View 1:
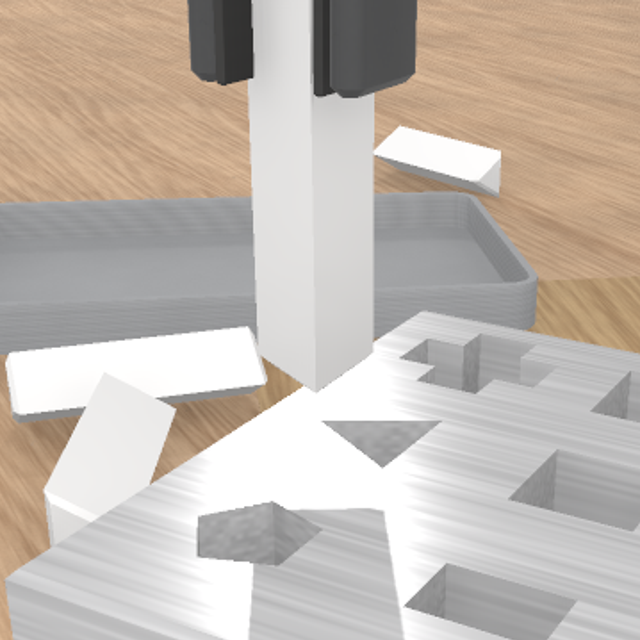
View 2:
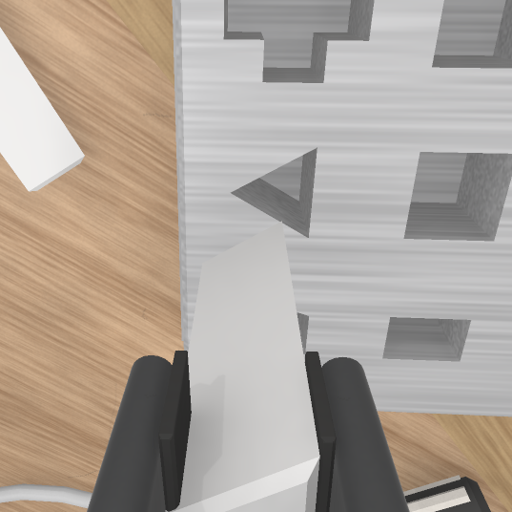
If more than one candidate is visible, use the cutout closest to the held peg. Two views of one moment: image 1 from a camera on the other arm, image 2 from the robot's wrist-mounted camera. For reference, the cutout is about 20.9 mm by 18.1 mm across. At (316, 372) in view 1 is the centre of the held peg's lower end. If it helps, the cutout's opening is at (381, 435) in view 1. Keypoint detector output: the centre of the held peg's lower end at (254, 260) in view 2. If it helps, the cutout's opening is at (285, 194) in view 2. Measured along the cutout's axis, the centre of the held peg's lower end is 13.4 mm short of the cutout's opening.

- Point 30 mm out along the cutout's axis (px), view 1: (383, 261)
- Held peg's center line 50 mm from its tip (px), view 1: (310, 44)
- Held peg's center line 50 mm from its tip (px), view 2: (260, 451)
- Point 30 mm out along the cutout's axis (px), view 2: (297, 255)
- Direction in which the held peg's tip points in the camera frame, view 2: [0.06, -0.45, 0.89]
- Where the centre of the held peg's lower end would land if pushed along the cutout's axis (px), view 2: (253, 233)
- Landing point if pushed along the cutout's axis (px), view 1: (317, 449)
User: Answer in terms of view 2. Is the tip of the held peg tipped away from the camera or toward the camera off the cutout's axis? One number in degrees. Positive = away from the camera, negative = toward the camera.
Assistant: 0
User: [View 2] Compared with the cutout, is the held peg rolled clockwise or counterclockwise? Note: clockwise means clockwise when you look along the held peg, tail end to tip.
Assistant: Counterclockwise
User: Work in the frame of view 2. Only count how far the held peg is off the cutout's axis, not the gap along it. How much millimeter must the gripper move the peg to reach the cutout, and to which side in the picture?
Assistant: 7.9 mm to the right
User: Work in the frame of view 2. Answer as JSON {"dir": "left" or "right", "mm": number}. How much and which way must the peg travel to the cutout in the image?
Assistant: {"dir": "right", "mm": 7.9}
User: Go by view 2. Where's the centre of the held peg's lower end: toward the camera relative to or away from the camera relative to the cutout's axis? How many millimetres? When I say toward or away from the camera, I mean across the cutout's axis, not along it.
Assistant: Away, 8.6 mm
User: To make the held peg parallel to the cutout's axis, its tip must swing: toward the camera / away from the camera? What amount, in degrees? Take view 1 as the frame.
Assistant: 0°
